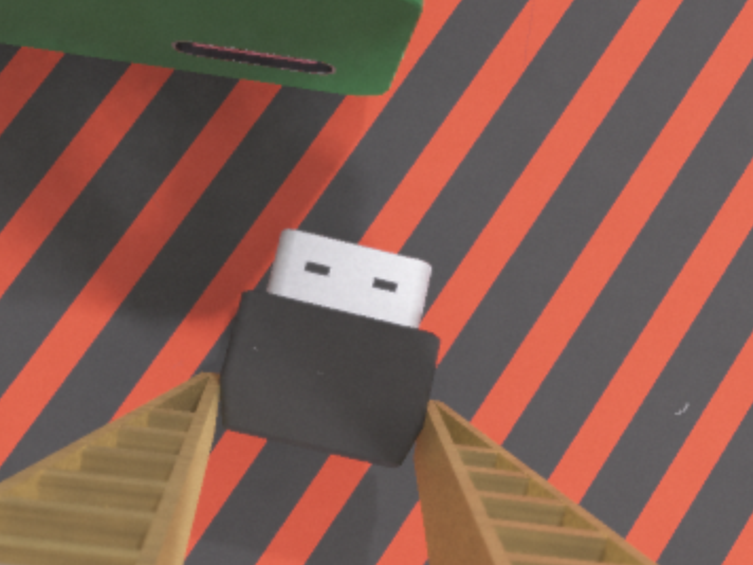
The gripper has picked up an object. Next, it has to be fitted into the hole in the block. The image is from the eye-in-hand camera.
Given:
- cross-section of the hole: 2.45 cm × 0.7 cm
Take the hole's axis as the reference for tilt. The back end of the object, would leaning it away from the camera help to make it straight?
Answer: Yes
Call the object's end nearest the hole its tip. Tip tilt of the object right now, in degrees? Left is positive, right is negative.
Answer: -6.0°
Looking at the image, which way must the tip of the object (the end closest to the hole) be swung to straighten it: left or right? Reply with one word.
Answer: left
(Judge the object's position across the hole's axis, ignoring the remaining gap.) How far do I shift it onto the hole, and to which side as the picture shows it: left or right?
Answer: 19.8 mm to the left
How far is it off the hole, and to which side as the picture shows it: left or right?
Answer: 19.8 mm to the right
